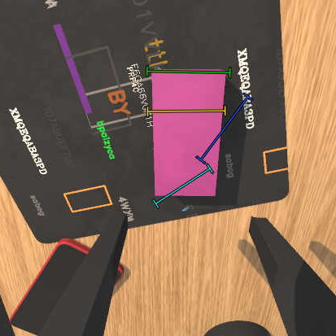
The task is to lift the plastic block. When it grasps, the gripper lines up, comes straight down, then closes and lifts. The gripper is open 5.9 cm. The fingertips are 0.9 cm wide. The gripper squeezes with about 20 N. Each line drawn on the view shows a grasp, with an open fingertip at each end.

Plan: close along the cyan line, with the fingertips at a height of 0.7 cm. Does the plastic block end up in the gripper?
No.
